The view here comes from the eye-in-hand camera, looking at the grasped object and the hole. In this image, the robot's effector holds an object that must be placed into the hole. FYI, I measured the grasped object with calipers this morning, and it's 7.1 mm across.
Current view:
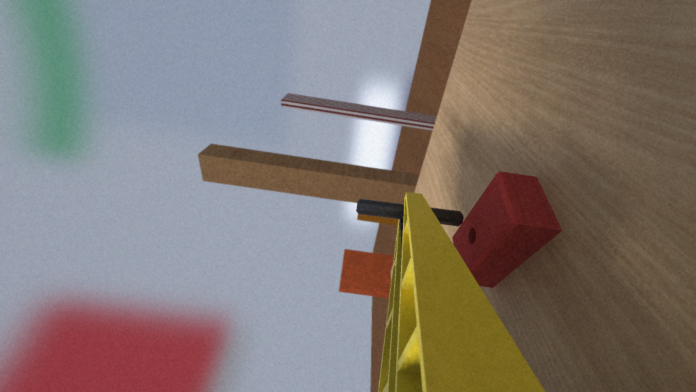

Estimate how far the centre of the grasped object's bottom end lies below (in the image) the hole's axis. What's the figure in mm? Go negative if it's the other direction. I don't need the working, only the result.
-7
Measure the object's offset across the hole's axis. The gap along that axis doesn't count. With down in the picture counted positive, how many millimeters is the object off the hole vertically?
-7 mm
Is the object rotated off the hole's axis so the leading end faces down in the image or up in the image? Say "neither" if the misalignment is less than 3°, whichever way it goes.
neither
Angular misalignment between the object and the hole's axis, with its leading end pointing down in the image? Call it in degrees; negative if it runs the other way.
-1
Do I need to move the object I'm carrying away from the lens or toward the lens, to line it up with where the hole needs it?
I need to move it toward the lens.
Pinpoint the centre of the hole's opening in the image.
[472, 236]
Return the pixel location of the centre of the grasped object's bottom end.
[461, 219]
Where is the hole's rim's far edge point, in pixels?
[468, 235]
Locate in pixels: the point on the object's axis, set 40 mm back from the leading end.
[375, 208]
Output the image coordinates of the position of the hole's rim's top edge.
[473, 227]
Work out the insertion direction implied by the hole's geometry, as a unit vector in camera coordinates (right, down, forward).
[0.99, 0.14, 0.03]
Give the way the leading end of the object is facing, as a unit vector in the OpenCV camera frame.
[0.99, 0.12, 0.01]
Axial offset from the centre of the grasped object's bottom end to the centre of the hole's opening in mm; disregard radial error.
5 mm
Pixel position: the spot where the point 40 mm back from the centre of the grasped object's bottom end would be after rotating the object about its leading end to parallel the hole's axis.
[375, 206]
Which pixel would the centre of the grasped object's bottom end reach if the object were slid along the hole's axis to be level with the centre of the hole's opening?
[471, 220]
